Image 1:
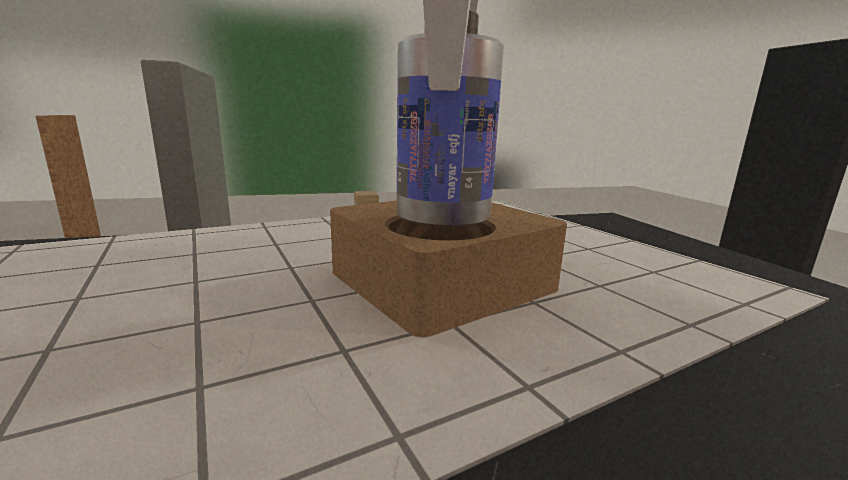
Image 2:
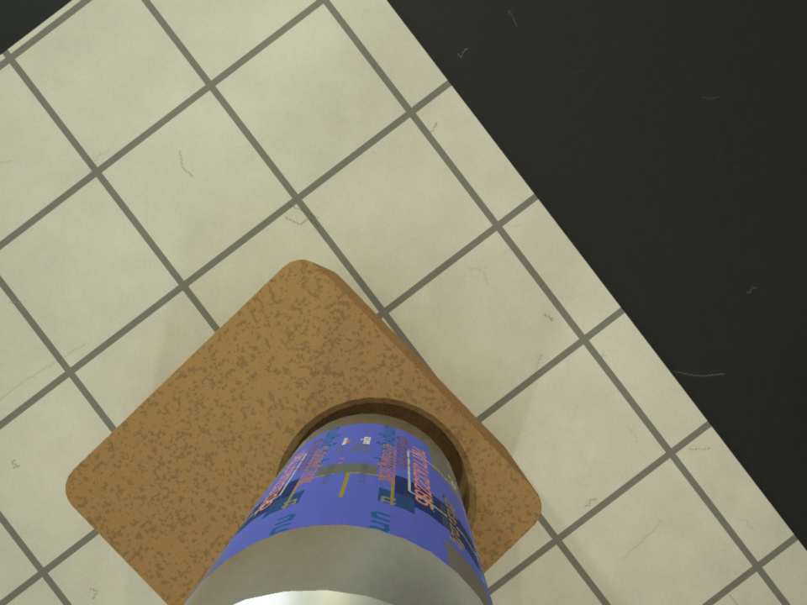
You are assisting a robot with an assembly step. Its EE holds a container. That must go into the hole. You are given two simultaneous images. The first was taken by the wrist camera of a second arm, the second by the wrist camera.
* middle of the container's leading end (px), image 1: [443, 216]
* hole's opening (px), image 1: [440, 224]
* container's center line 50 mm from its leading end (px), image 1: [447, 124]
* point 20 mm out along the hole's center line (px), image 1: [441, 189]
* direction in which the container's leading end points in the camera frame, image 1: [-0.03, 0.96, 0.29]
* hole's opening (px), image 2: [374, 499]
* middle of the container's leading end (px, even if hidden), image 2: [369, 501]
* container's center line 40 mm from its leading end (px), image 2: [355, 579]
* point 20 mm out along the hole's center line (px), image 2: [370, 530]
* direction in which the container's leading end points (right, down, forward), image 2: [0.00, 0.00, 1.00]
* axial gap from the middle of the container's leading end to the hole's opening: 4.3 mm
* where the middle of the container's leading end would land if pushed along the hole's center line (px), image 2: [370, 495]
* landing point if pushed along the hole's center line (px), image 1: [442, 223]
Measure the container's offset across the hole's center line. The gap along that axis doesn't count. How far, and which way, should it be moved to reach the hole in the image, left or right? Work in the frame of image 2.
1.7 mm right
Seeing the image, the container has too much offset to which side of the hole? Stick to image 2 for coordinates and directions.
The left
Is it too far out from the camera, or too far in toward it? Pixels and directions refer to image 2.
Too far in toward the camera, 1.0 mm.
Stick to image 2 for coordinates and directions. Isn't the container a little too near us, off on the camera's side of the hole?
Yes
